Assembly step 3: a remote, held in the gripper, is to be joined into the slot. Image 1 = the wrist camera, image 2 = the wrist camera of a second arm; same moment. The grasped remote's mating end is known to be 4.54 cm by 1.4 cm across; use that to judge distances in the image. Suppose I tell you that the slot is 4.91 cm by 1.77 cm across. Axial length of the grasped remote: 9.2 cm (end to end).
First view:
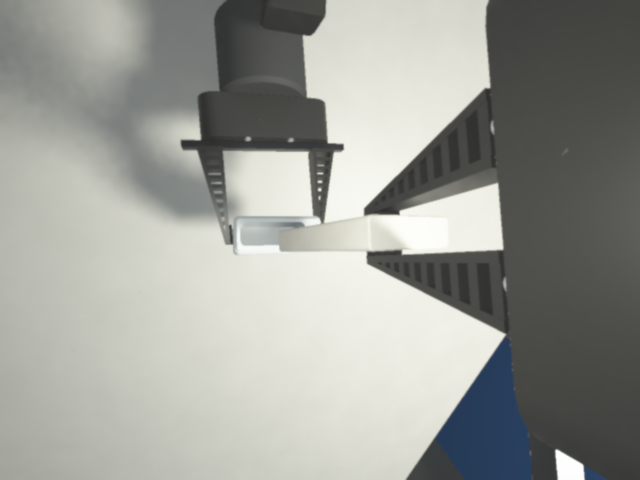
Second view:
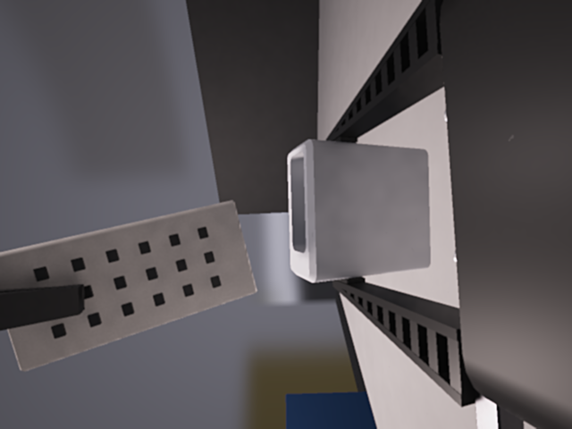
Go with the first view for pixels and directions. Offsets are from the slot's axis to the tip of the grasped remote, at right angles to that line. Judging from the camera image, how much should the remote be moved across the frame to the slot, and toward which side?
21 mm toward the left
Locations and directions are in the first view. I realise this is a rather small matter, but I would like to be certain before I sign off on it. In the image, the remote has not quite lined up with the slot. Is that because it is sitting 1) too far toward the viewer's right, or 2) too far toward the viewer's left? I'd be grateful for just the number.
1
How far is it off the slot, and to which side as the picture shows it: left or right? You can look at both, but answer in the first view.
21 mm to the right
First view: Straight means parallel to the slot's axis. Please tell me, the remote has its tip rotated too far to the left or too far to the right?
Too far to the left.
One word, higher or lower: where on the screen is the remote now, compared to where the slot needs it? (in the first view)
lower
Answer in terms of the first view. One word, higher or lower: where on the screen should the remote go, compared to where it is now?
higher
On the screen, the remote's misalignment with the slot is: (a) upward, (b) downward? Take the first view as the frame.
(b) downward
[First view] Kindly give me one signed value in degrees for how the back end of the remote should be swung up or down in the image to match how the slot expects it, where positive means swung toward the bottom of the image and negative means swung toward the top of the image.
-2°
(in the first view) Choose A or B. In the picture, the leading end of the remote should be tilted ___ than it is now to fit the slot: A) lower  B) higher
A
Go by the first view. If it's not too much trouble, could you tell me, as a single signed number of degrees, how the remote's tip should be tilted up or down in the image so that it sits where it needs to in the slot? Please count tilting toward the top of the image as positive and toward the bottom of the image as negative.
-2°
